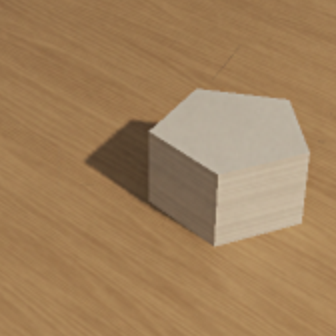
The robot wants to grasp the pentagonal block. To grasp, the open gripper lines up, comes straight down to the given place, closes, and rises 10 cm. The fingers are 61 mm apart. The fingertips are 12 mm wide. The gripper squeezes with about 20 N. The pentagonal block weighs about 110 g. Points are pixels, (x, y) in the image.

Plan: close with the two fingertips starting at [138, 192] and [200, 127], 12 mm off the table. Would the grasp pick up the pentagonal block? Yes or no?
Yes
